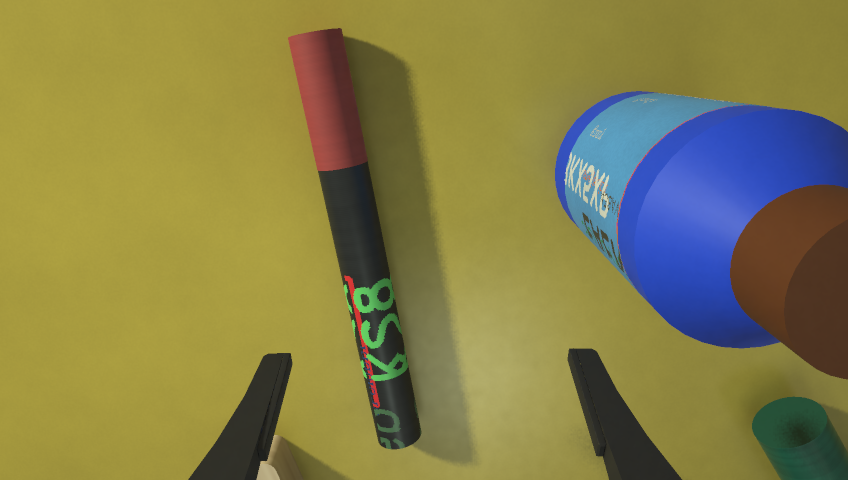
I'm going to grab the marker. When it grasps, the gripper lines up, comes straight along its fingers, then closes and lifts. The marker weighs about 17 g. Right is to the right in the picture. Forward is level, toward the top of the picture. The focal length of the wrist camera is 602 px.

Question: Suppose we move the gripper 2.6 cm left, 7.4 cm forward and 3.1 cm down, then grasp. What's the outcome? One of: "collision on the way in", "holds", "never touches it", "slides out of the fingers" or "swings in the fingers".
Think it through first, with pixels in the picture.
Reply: Open fingertips: (205, 60) and (465, 55)
Their height above the table: 2.6 cm
Way in: clear.
Between the pads: nothing. They close 1.0 cm short of it.
Answer: never touches it

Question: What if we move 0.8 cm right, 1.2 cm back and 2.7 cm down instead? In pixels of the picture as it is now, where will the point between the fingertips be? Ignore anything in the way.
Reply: (454, 349)

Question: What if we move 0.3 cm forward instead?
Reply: (429, 344)

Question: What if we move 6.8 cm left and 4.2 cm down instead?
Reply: (218, 295)
